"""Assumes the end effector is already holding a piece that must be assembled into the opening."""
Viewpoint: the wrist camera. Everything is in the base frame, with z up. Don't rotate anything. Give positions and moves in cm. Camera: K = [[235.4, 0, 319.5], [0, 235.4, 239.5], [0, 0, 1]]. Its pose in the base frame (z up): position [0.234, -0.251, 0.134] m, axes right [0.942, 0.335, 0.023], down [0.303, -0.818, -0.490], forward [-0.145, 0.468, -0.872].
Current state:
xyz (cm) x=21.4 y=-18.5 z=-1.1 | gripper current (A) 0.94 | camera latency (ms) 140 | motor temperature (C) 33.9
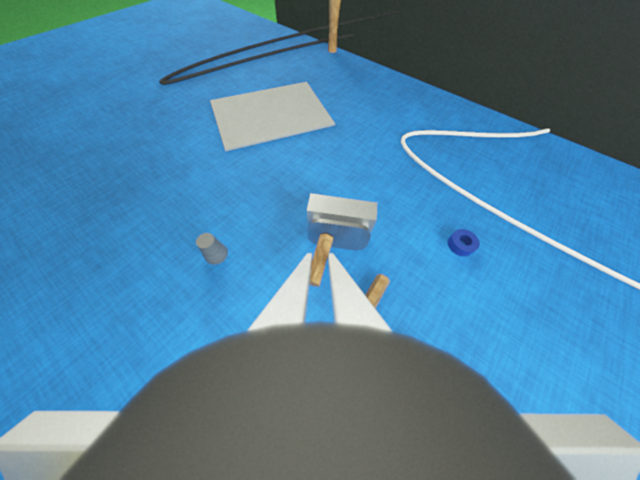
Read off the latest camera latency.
140 ms

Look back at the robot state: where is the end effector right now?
x=21.4 y=-18.5 z=-1.1

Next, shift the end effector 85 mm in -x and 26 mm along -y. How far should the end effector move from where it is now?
x=-8.5 y=-2.6 z=0.0
